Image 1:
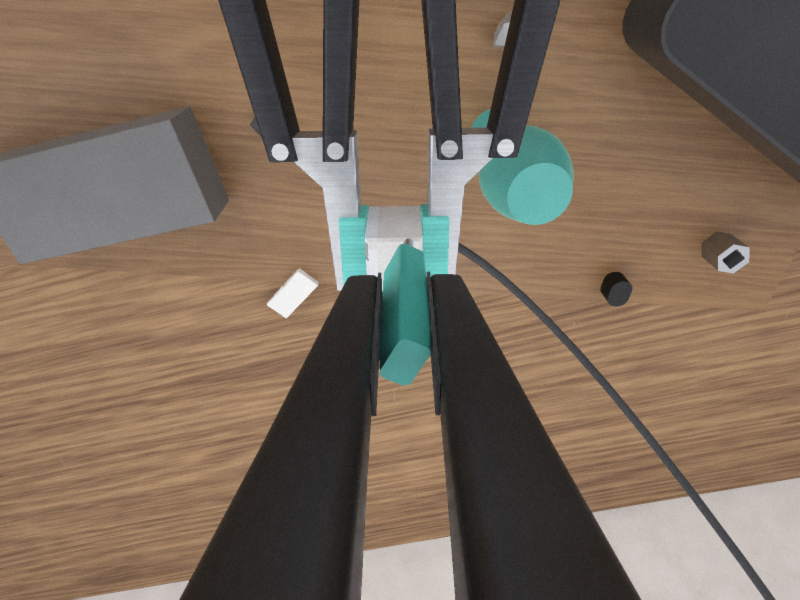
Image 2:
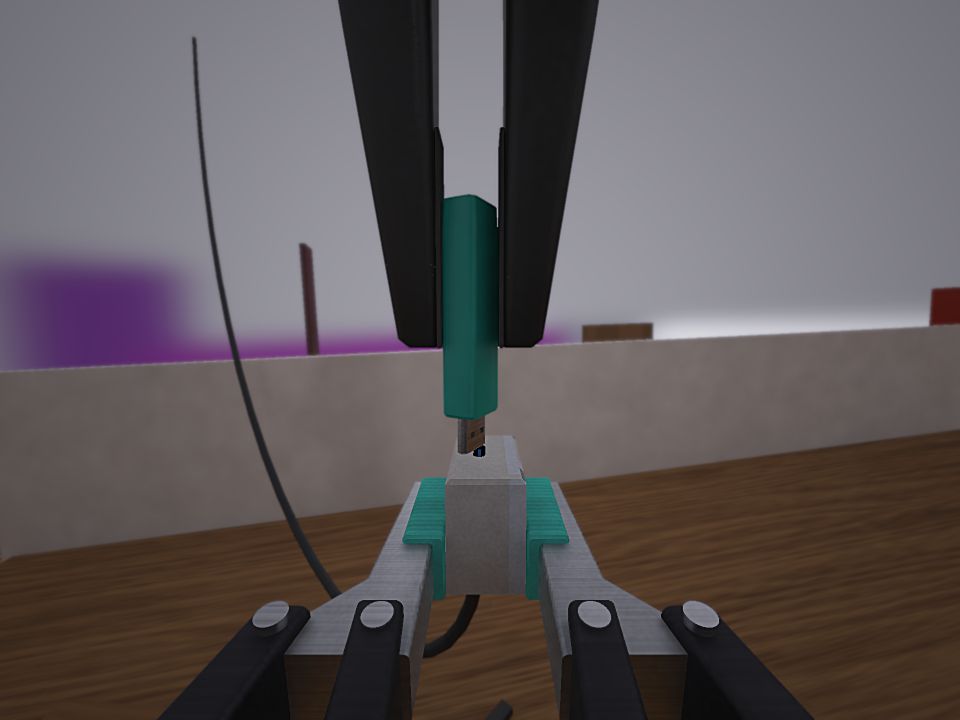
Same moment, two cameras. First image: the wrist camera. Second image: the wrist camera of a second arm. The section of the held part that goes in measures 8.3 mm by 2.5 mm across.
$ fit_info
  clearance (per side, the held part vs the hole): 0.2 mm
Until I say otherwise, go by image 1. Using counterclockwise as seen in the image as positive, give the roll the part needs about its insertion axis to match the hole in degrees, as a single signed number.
28
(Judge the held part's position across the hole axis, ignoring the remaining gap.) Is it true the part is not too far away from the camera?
Yes
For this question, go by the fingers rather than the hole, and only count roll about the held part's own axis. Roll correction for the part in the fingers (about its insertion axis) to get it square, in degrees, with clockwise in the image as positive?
-28°
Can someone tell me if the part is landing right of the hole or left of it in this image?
It's landing right of it.
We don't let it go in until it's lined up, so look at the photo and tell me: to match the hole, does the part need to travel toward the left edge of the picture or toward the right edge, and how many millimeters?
Toward the left edge, 1 mm
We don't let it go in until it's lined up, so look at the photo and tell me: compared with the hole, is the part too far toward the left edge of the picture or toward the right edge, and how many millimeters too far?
Toward the right edge, 1 mm
